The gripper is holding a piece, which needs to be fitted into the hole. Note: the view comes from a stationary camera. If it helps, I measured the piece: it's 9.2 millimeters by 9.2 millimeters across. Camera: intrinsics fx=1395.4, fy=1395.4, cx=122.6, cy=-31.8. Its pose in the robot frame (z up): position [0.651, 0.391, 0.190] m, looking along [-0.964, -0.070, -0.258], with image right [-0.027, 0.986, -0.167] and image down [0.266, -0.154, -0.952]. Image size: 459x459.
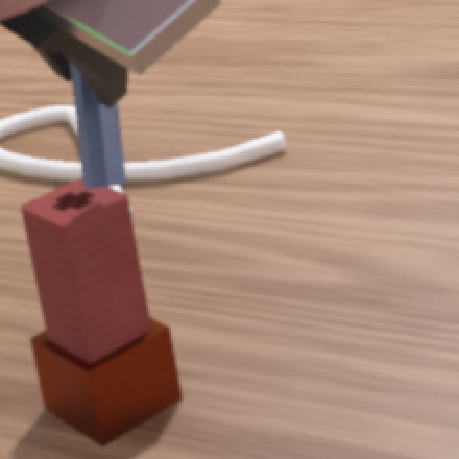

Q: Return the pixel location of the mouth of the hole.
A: (73, 200)
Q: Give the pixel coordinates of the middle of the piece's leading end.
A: (105, 185)
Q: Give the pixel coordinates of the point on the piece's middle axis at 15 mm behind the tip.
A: (97, 120)
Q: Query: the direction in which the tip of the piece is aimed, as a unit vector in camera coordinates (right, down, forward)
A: [0.11, 0.99, -0.04]
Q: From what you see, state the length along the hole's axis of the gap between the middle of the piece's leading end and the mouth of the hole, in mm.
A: 4.8 mm
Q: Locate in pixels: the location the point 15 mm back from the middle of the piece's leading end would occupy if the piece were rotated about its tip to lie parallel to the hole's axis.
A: (93, 125)
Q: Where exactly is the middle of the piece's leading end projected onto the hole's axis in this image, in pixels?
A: (70, 182)
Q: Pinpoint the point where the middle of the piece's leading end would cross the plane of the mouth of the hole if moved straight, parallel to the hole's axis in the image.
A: (108, 204)
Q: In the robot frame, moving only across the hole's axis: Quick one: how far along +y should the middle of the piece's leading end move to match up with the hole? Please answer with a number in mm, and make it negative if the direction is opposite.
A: -8.5
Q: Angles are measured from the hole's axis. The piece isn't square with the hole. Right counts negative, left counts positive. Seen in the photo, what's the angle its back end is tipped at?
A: -4°
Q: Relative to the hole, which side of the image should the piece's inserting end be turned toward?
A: Right
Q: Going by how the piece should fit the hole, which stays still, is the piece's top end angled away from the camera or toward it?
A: The top end is angled 17 degrees away from the camera.
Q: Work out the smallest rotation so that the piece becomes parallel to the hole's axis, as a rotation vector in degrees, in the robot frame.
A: [2, 17, 0]
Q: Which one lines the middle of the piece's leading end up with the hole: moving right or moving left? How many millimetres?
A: left, 7.9 mm
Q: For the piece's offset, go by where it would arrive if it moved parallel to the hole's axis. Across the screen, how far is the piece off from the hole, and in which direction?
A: 7.9 mm to the right
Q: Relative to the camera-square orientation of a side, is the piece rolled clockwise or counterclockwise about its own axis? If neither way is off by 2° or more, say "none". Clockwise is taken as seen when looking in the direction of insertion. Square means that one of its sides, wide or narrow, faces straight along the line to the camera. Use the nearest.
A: counterclockwise
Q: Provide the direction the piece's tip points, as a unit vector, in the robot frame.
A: [0.30, -0.04, -0.95]
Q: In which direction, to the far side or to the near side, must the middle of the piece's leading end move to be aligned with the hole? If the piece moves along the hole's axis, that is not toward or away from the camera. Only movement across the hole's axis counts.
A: far side
